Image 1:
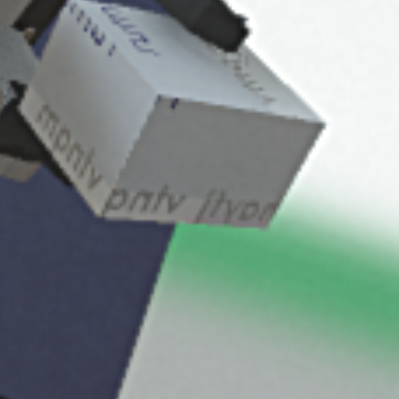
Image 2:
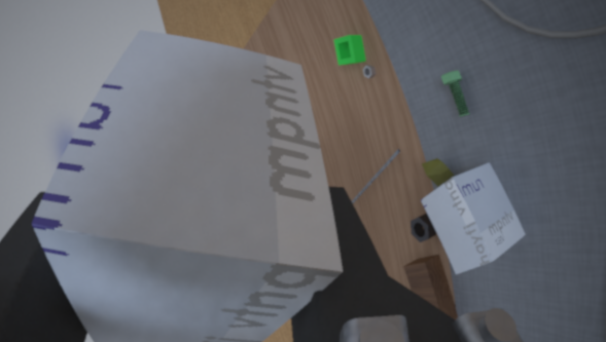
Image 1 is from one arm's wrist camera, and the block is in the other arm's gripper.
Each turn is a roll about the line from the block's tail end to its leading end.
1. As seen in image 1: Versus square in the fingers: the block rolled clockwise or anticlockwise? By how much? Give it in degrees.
16.1 degrees anticlockwise
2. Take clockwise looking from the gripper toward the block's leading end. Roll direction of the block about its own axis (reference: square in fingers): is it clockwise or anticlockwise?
clockwise
